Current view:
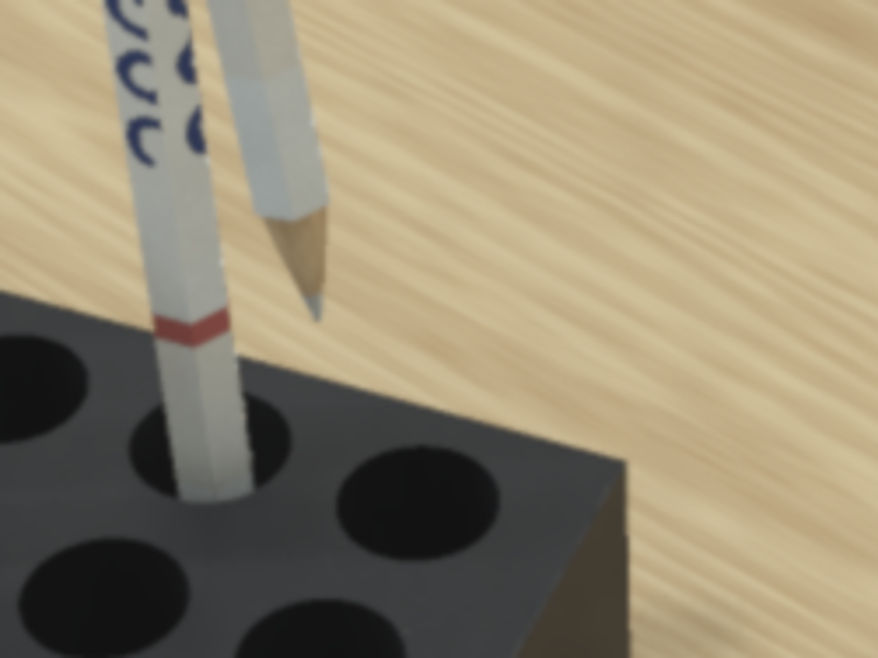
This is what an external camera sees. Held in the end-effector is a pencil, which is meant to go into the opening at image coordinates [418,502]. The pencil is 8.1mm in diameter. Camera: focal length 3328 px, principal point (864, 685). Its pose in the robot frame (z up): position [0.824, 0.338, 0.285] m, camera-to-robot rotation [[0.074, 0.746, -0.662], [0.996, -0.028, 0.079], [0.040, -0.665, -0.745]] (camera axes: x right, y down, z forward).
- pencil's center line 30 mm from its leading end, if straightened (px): (290, 68)
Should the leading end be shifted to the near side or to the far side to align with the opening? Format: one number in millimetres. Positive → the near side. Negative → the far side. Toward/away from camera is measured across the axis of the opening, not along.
16.5
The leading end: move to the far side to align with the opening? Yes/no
no
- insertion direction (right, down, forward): [-0.04, 0.67, 0.75]
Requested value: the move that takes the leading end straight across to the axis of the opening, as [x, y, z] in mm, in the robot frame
[15.7, 9.2, 0.0]
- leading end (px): (318, 319)
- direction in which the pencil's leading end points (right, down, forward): [0.07, 0.74, 0.67]
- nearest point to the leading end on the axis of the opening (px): (411, 430)
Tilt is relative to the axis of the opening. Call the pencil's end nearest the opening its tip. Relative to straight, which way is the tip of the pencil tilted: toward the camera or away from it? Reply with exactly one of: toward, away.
toward
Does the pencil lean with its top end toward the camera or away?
away
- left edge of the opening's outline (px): (335, 510)
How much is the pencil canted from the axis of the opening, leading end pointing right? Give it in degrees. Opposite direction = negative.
5.2
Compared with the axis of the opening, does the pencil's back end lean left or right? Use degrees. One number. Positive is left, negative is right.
5.2
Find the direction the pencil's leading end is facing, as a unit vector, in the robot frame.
[0.12, 0.10, -0.99]
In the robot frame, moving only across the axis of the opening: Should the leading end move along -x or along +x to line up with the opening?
+x
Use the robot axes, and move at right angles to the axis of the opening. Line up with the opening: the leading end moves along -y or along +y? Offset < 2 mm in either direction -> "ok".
+y
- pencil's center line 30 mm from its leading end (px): (258, 47)
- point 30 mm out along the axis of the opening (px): (397, 263)
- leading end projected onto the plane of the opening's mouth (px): (326, 391)
